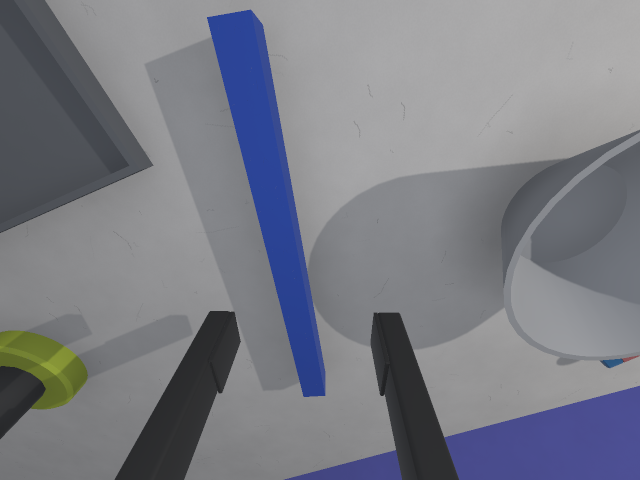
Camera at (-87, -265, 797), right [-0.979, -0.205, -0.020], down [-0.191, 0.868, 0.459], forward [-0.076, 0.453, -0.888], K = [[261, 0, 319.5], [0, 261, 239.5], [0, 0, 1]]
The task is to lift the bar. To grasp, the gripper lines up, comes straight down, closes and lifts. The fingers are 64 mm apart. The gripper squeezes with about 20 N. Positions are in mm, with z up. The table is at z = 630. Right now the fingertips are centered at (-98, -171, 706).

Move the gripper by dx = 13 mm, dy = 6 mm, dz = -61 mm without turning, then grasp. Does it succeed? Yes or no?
Yes

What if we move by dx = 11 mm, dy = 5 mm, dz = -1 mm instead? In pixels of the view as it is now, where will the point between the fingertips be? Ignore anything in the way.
(281, 329)

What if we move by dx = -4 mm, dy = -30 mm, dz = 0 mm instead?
(327, 277)
